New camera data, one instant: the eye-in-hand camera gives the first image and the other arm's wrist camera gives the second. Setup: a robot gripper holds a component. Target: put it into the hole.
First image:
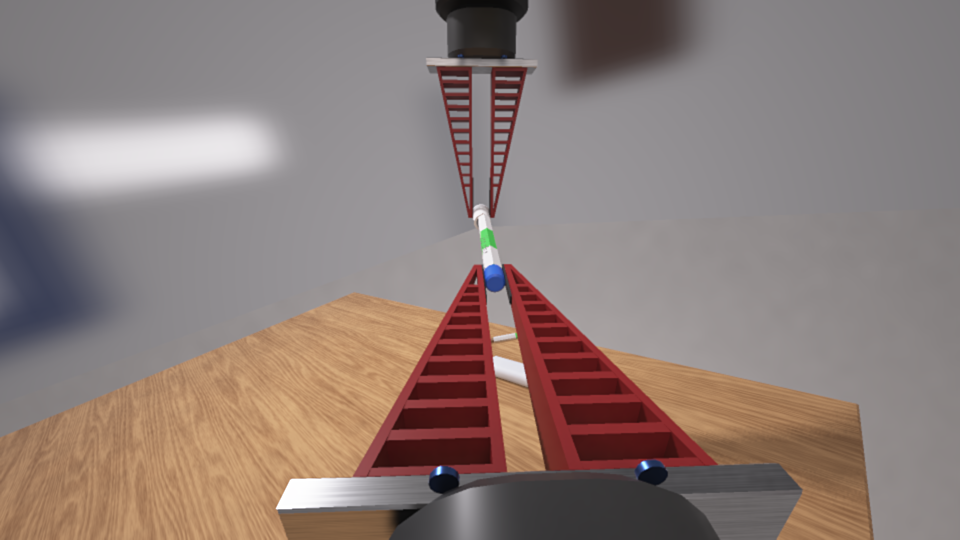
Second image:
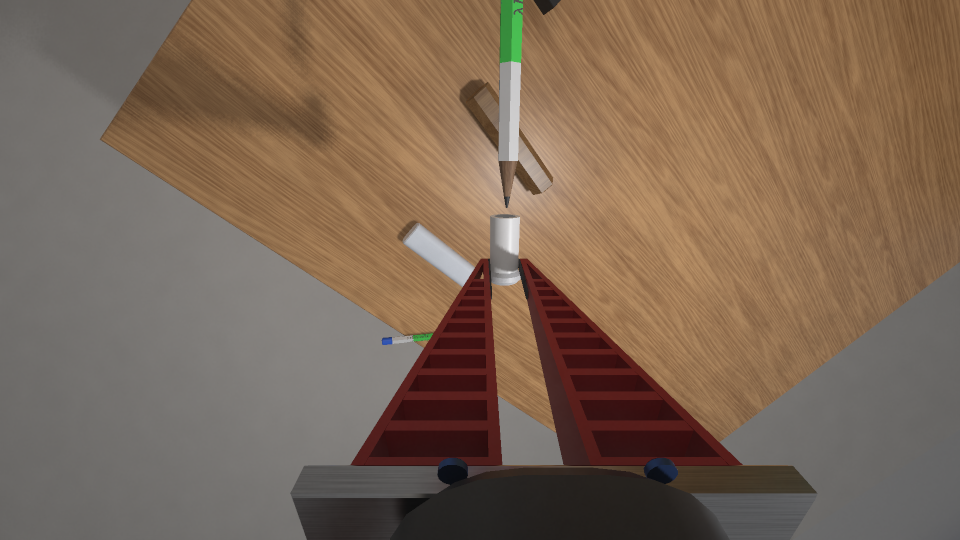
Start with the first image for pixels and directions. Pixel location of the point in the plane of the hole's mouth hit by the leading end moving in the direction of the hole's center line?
(482, 212)
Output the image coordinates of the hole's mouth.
(482, 222)
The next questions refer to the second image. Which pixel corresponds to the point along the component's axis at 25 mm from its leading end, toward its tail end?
(508, 151)
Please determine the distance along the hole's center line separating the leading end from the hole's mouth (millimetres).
5.4
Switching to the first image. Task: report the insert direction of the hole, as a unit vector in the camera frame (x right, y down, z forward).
[-0.04, -0.39, 0.92]
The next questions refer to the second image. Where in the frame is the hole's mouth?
(505, 216)
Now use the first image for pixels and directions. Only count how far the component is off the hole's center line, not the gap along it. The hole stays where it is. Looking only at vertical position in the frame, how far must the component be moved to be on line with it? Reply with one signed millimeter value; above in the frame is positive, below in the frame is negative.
-9.4 mm
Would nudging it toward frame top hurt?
Yes
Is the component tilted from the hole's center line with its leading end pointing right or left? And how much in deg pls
0°
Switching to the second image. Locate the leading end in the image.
(506, 207)
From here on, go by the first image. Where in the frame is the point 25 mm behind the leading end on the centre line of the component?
(484, 221)
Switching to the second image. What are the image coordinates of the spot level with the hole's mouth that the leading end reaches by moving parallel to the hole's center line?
(506, 219)
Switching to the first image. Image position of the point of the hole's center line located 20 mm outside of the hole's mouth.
(483, 229)
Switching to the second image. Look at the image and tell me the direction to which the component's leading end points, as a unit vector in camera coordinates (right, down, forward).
[0.00, 0.95, 0.30]
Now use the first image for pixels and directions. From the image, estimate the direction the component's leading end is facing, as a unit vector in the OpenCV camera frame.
[-0.04, -0.39, 0.92]
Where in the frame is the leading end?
(482, 213)
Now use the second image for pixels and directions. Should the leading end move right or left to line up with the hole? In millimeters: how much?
0.7 mm left
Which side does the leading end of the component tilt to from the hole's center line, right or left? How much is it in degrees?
0°
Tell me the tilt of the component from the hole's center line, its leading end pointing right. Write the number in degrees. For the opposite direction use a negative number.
0
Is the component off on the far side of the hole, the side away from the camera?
No
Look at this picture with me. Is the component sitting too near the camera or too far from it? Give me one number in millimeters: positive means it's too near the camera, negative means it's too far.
+9.3 mm
